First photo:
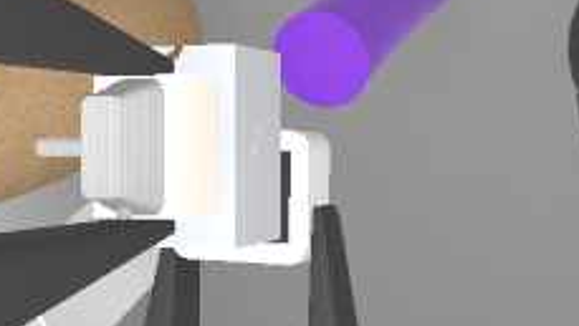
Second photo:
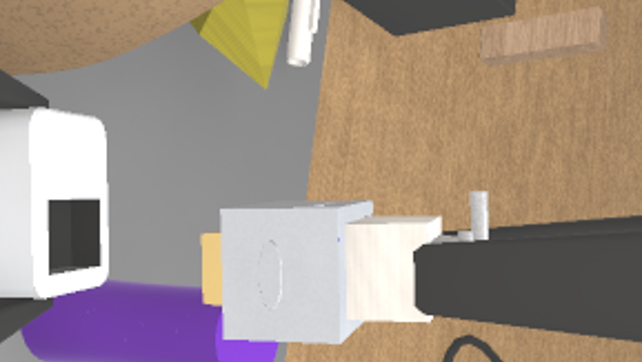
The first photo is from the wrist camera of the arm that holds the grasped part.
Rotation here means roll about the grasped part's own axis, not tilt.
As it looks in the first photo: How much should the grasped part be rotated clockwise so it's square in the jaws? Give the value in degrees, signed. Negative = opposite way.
0
